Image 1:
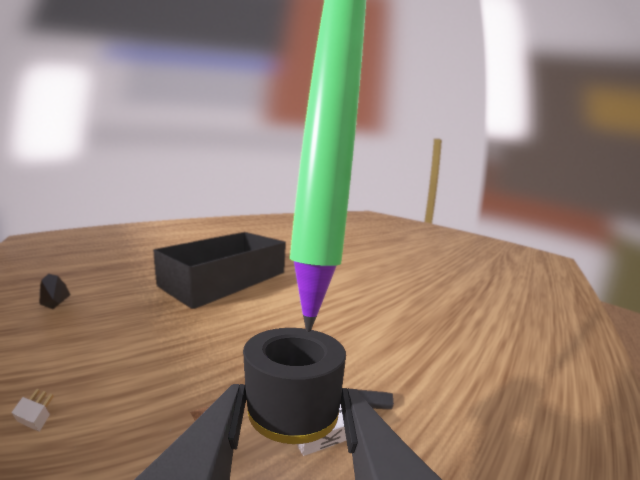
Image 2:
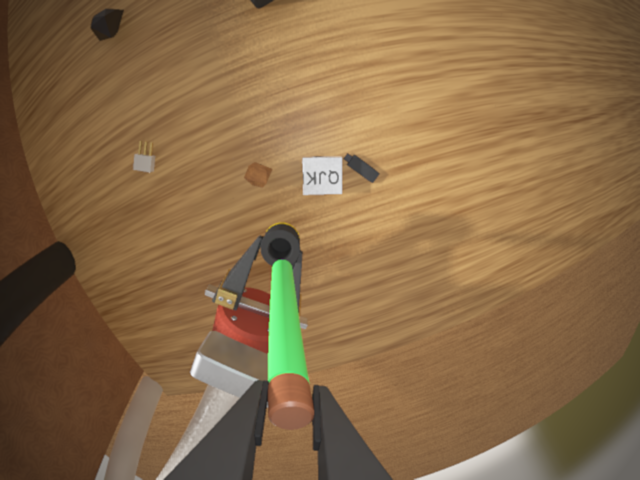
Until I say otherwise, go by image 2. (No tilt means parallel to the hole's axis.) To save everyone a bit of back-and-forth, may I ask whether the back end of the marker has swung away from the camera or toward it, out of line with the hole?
Toward
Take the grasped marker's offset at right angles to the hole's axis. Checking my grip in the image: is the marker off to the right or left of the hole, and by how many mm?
Right, 2.6 mm
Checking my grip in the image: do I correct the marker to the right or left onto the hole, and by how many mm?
Left, 2.6 mm
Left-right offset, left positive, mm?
-2.6 mm
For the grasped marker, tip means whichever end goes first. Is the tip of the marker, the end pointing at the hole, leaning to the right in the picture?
No
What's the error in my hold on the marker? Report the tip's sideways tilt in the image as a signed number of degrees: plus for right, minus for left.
-3°
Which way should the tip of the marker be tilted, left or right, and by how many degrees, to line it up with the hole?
Right, 3 degrees
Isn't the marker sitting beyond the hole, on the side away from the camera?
Yes
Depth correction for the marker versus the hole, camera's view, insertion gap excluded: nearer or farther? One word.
nearer
